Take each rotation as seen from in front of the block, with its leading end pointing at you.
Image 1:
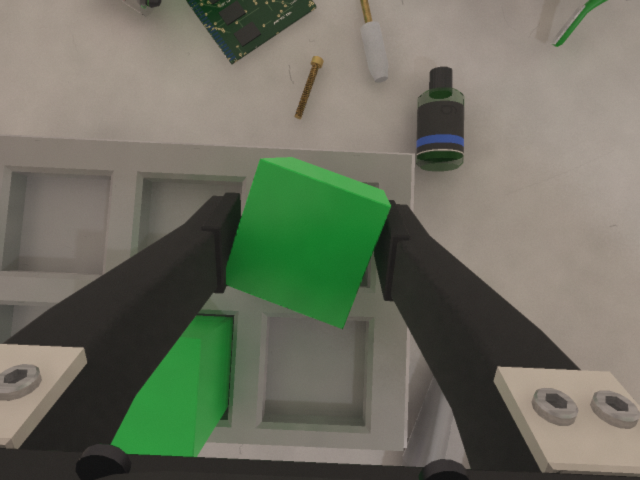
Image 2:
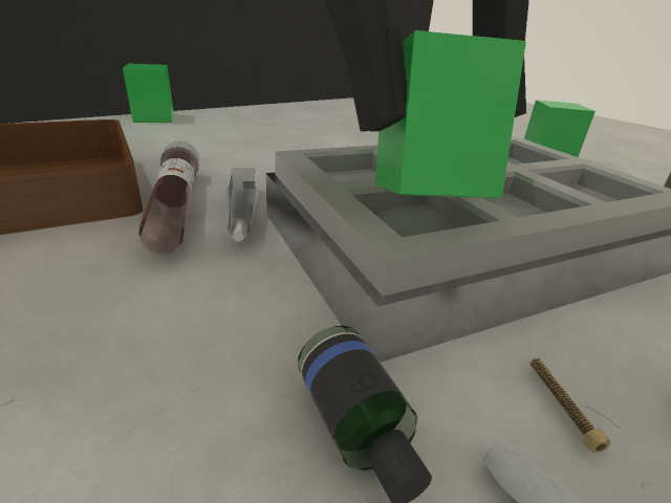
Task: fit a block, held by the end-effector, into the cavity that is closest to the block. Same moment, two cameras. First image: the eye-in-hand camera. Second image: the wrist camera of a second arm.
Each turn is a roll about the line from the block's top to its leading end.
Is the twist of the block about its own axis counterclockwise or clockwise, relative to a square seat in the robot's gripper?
Counterclockwise
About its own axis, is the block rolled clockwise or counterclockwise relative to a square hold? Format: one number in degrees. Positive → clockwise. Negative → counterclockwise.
-17
